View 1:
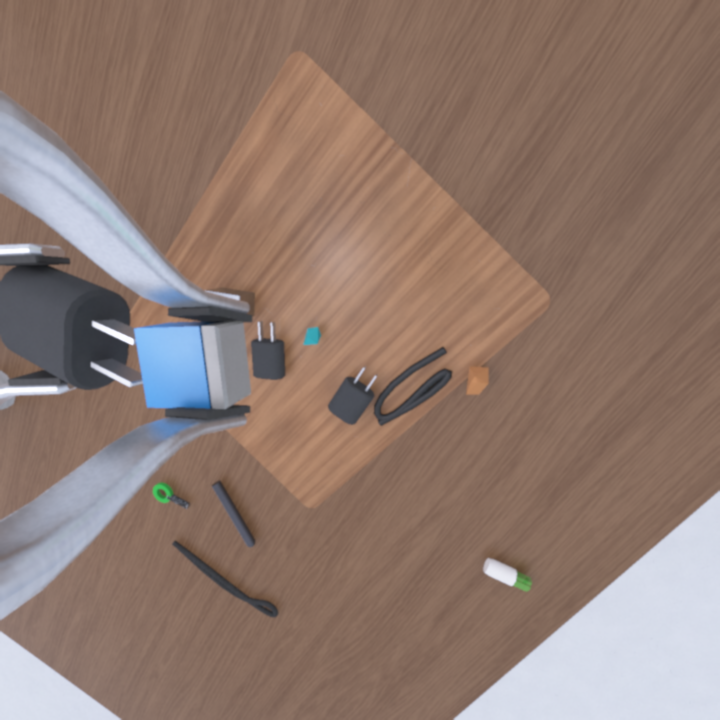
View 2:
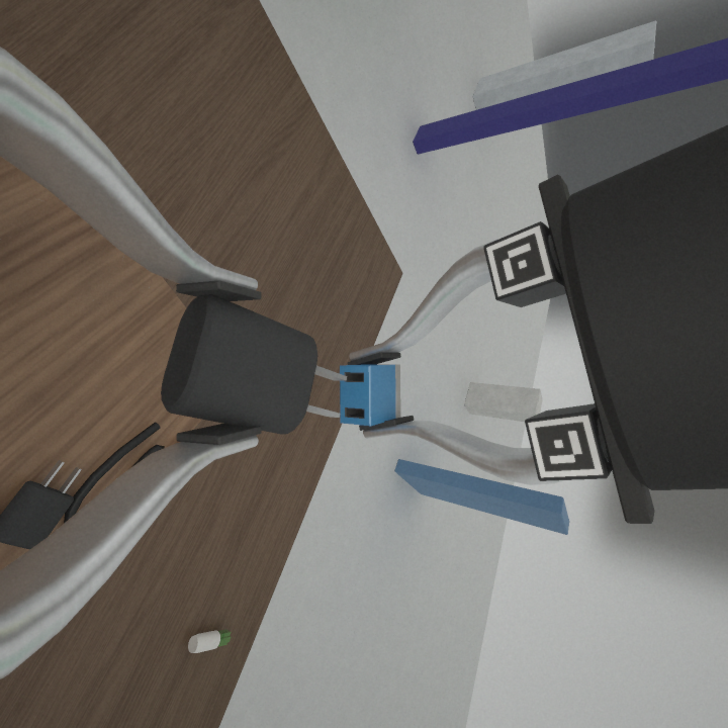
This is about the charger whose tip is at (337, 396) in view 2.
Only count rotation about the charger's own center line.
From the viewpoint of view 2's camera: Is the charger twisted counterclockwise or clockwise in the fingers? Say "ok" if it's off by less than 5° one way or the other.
ok
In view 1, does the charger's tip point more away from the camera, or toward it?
Toward
